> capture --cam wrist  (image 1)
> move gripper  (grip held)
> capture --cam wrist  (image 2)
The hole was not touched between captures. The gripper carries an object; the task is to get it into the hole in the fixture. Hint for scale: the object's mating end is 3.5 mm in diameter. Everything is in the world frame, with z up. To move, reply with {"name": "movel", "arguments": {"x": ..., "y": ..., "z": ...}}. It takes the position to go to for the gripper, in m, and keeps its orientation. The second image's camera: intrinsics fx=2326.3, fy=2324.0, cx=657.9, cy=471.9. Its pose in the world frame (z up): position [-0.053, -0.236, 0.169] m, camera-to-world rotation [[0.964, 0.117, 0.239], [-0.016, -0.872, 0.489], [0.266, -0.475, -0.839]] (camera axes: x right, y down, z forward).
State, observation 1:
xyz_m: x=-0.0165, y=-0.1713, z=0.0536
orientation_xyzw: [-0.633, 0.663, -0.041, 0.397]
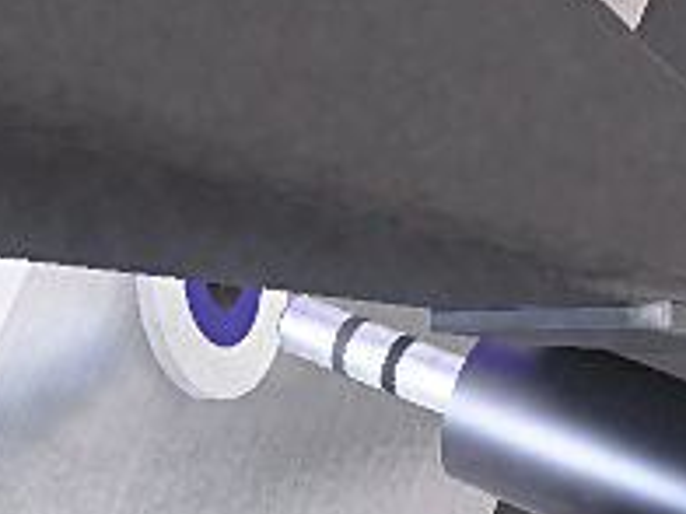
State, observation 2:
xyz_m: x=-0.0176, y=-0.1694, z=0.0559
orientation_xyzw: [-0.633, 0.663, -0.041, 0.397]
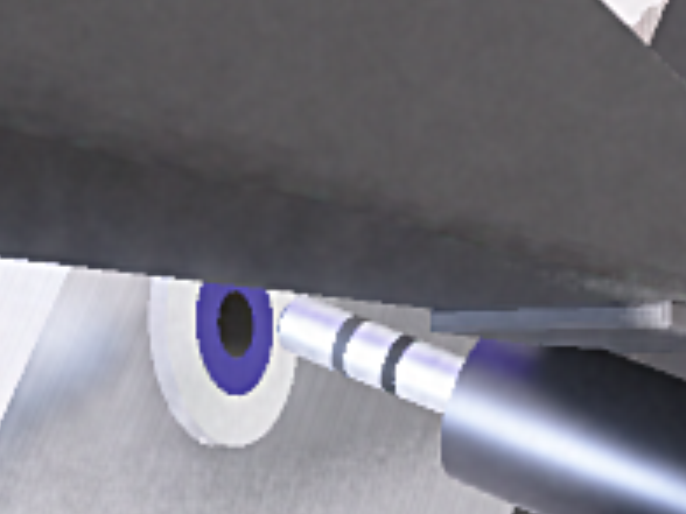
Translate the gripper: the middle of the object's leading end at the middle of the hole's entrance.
{"name": "movel", "arguments": {"x": -0.0204, "y": -0.1673, "z": 0.0514}}
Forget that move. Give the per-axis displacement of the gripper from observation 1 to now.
x=-0.0011, y=0.0019, z=0.0023
